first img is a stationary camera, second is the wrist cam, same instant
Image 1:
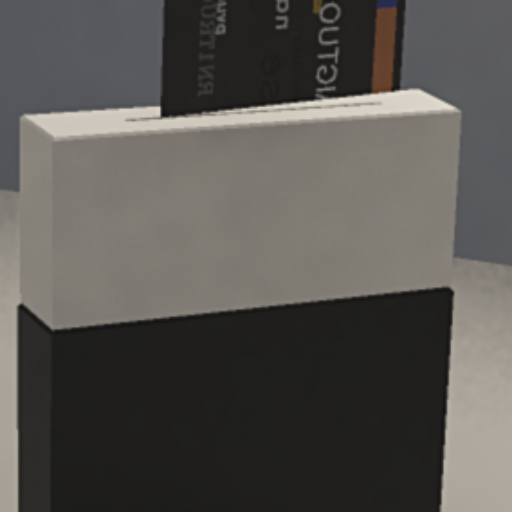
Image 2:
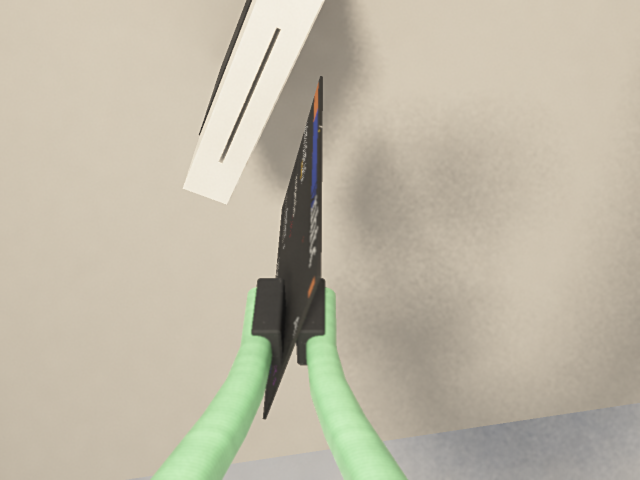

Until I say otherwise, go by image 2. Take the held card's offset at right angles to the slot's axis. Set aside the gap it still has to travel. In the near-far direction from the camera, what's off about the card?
It's too far from the camera.
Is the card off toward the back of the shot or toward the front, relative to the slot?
Toward the back
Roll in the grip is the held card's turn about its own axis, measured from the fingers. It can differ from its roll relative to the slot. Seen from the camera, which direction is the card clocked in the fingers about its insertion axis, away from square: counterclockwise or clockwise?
clockwise
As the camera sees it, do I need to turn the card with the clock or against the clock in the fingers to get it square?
against
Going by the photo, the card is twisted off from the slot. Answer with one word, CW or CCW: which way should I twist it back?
CW
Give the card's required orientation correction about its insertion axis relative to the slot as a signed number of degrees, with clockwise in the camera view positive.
10°
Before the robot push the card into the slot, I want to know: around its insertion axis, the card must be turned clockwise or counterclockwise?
Clockwise
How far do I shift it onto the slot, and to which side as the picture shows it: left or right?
19.8 mm to the left
